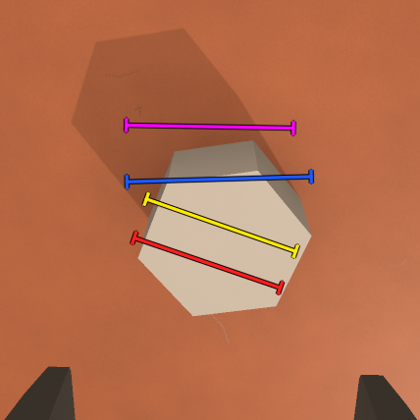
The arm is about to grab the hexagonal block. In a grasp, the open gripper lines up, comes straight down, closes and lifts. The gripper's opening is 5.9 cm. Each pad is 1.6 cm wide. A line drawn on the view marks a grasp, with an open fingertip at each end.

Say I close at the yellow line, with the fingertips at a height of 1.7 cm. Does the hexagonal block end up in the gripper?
Yes
